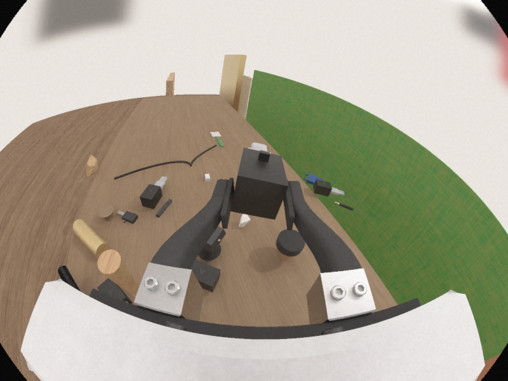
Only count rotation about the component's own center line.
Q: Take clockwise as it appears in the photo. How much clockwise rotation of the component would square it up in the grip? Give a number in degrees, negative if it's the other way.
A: -12
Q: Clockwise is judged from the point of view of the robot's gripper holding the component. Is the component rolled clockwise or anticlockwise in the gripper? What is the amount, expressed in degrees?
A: clockwise, 12°
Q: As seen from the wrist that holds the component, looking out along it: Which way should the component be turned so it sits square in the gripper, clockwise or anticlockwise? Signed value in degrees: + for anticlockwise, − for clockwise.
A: 12
